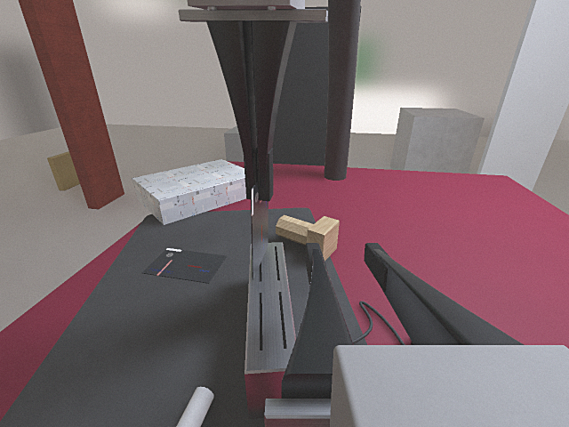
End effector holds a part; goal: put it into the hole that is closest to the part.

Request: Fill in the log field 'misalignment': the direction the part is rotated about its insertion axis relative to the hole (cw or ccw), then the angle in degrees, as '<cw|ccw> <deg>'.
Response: cw 15.4
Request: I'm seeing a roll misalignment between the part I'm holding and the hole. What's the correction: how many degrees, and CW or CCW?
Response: 15.4° CCW
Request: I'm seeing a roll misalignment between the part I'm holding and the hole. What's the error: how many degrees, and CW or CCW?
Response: 15.4° CW
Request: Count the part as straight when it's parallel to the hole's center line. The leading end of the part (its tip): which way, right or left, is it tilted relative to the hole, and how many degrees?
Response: Left, 1.8°
